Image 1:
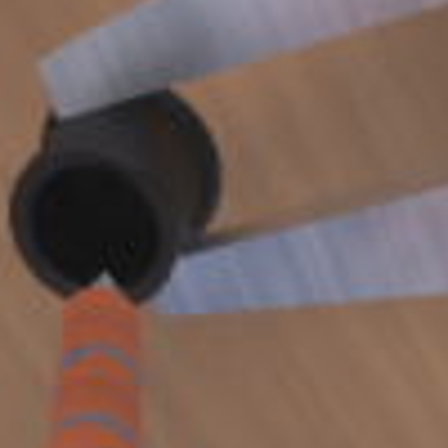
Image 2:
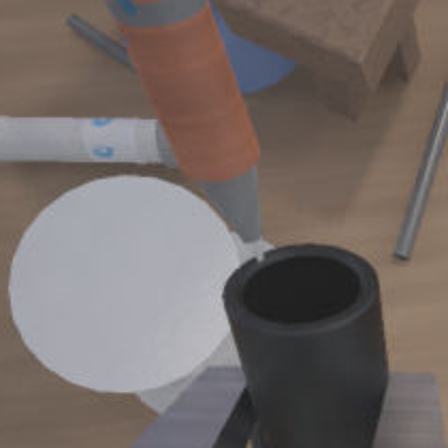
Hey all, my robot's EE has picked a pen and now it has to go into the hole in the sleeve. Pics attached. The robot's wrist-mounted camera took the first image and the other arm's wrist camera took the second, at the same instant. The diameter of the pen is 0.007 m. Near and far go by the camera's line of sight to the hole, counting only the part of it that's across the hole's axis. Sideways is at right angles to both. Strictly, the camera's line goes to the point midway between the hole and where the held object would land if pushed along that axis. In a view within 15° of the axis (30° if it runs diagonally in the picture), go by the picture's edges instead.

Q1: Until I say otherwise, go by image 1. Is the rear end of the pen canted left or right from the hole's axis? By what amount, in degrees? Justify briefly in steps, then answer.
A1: Leading end at [105, 278]
30 mm back along its center line: [97, 402]
If it were straight, that would be at [40, 396]
The difference has a component of 51.8 px right
At about 13.14 px/mm, that's 51.8 / 13.14 = 3.9 mm
Its rear end leans asin(3.9 / 30) = 7° that way, so its leading end points left
Answer: 7° right
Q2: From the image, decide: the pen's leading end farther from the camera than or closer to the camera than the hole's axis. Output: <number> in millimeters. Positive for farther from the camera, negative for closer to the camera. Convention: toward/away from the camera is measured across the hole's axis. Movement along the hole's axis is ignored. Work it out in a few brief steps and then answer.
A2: Image 1: leading end at [105, 278], hole at [93, 231]
Image 2: leading end at [260, 258], hole at [301, 284]
Let g be the gap along the axis, d the offset away from image 1's camera, and s the offset to the right in image 1
s ≈ 3.0 mm
In image 1 it looks 3.1 mm out along the axis: 0.36 g + 0.93 d - 0.02 s = 3.1
In image 2 it looks 3.2 mm out along the axis: 0.81 g + 0.56 d - 0.18 s = 3.2
Solving: g = 3.1 mm, d = 2.2 mm
Answer: 2.2
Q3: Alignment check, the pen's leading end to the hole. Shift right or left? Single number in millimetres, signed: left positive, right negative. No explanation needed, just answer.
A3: 3.0
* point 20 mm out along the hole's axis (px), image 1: [51, 300]
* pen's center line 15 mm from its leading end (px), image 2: [209, 131]
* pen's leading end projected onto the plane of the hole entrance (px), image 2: [266, 282]
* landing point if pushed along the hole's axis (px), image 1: [110, 268]
